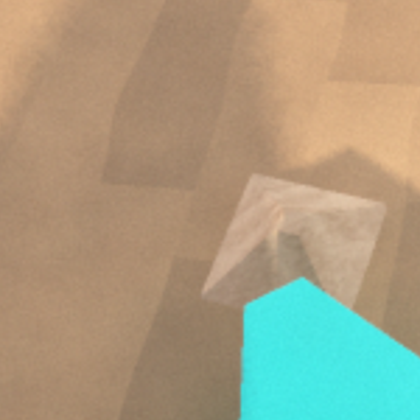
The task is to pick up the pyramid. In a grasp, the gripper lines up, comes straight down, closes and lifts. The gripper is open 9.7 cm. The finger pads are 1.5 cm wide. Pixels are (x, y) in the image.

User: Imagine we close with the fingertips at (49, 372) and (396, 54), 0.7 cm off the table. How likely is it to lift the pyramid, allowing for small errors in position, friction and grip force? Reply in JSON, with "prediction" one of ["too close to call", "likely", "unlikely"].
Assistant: {"prediction": "unlikely"}
